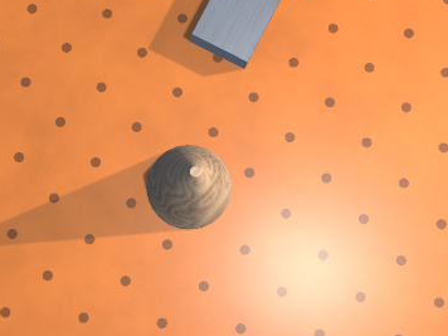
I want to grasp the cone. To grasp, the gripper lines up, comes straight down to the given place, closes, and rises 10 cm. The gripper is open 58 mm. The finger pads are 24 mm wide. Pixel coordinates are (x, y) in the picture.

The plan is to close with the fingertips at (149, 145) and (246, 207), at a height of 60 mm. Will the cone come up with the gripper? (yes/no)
yes
